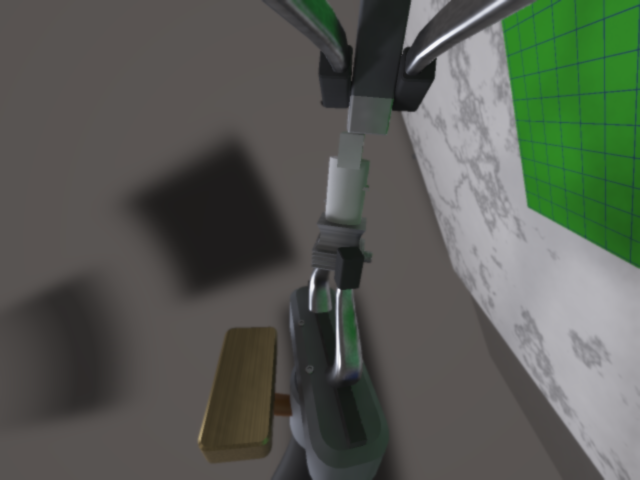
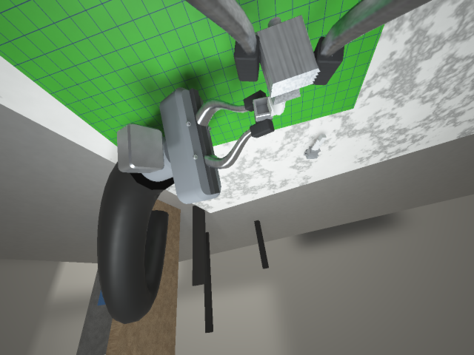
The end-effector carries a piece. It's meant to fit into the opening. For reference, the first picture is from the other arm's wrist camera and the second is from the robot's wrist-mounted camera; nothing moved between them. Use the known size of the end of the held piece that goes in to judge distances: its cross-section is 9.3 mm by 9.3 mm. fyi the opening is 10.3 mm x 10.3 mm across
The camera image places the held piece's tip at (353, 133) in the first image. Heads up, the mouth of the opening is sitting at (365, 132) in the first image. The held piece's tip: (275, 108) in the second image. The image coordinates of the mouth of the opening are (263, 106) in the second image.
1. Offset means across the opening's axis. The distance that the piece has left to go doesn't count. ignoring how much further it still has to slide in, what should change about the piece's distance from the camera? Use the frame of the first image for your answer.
make it closer
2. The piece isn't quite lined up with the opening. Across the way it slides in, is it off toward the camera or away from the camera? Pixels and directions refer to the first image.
away
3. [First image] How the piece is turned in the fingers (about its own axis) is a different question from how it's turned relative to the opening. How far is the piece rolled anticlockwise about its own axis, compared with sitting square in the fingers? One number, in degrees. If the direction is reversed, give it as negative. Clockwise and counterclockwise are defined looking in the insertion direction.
23
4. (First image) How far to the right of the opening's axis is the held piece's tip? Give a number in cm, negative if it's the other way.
-0.48
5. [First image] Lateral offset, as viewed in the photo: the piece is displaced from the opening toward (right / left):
Left
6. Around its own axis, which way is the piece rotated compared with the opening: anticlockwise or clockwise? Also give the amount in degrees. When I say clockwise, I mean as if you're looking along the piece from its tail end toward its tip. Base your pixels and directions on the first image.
7° anticlockwise
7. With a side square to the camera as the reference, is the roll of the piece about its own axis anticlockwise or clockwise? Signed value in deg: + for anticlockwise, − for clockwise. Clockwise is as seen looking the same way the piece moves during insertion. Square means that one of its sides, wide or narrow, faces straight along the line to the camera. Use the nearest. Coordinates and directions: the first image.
4
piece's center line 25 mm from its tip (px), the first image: (345, 193)
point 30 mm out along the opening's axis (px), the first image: (355, 208)
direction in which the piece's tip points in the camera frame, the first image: [0.07, -0.88, -0.48]
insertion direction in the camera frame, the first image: [0.07, -0.88, -0.48]
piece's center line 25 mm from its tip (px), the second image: (278, 93)
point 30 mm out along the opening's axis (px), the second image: (263, 86)
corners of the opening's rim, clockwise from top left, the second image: (255, 101), (268, 98), (271, 111), (257, 114)
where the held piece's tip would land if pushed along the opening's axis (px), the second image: (274, 109)
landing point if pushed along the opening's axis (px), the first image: (353, 129)
